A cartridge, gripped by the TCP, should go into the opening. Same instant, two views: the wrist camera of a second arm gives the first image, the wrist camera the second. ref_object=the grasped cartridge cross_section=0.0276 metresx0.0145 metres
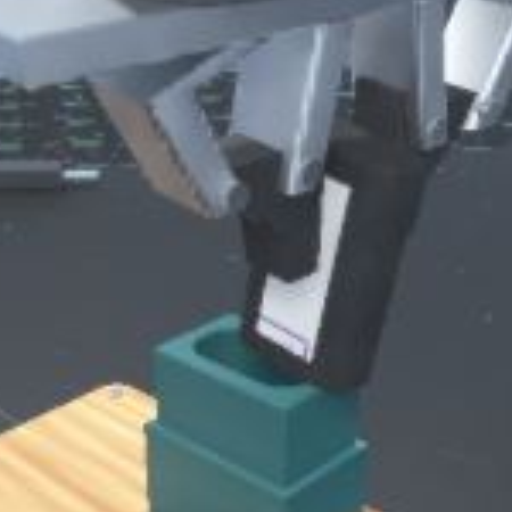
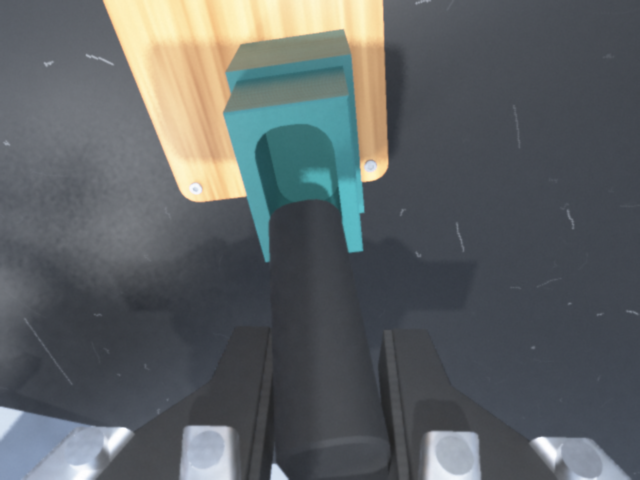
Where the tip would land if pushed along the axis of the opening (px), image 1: (301, 375)
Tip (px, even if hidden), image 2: (311, 247)
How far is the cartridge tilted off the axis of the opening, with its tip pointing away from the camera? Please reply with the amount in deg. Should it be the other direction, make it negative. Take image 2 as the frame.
-7
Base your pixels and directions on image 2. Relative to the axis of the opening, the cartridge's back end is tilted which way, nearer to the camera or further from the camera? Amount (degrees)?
Further, 7°
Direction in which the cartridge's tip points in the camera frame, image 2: [-0.11, -0.71, 0.69]
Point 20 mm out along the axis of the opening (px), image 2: (299, 256)
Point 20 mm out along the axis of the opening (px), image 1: (257, 263)
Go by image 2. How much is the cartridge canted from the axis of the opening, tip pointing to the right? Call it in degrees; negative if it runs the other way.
-5
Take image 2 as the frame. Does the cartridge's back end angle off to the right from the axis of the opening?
Yes
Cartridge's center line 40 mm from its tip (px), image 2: (336, 448)
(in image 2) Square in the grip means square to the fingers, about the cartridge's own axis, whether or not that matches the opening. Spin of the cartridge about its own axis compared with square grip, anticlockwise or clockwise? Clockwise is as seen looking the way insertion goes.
Anticlockwise
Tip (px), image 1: (302, 357)
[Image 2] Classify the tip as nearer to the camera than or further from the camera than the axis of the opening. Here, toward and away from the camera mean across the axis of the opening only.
Further
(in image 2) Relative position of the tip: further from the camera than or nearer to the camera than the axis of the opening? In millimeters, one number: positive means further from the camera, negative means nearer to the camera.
11.5
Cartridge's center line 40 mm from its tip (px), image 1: (346, 159)
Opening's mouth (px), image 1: (256, 356)
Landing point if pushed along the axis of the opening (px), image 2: (311, 236)
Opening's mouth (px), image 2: (301, 191)
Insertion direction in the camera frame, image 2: [-0.02, -0.62, 0.78]
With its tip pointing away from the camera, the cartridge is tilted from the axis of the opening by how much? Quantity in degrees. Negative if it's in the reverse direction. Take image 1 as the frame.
2
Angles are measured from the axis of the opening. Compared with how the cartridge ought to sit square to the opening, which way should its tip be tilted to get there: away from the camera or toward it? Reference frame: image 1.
Toward it
